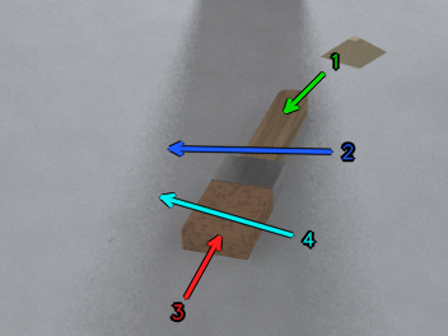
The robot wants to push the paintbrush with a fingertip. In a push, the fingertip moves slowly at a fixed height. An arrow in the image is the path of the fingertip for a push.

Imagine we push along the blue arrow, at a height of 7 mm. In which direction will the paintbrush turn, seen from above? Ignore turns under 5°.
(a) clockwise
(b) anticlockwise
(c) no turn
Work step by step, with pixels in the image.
The push goes from (330, 151) to (170, 148).
In the image, it goes mostly left.
The center of mass is at (255, 170).
The push's line passes above the center of mass.
Pushing left, above the center of mass, turns it counterclockwise.
Answer: b
